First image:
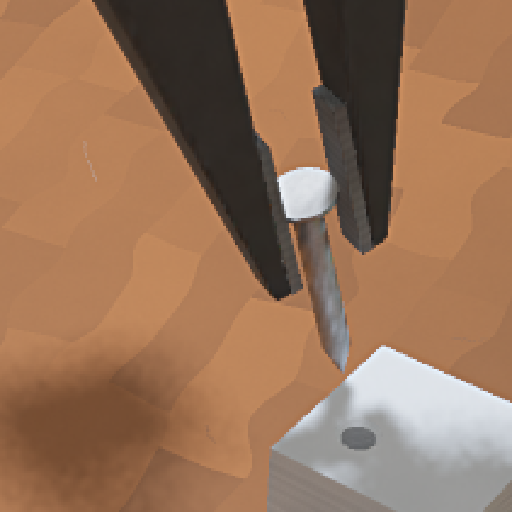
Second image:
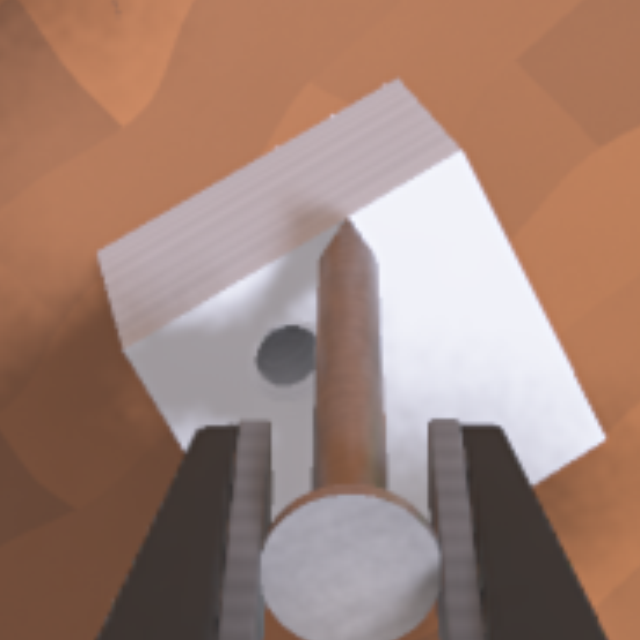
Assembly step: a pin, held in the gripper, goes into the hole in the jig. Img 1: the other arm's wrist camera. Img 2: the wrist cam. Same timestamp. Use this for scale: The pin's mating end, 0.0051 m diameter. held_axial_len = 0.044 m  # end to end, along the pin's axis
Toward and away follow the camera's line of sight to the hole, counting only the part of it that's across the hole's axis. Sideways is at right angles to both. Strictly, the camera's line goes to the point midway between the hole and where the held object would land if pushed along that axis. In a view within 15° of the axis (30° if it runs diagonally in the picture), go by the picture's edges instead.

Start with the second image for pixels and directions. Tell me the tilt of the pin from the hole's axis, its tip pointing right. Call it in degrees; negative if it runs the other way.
15
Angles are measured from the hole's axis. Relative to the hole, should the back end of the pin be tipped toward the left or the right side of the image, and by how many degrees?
Toward the right side, 15 degrees
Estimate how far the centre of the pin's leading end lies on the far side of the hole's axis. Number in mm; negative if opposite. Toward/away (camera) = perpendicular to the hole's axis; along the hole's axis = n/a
-10
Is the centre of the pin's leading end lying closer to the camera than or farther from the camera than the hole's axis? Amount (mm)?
Closer, 10 mm
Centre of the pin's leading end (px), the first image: (342, 371)
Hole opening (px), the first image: (359, 434)
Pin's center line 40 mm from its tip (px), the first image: (306, 211)
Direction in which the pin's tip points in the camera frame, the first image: [0.27, 0.60, 0.75]
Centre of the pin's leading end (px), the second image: (347, 222)
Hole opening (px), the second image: (291, 361)
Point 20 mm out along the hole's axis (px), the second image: (351, 491)
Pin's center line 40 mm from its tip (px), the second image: (350, 528)
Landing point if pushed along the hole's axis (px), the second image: (342, 213)
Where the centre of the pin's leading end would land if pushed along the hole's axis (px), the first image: (341, 379)
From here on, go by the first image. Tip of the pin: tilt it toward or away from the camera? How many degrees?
Toward, 11°
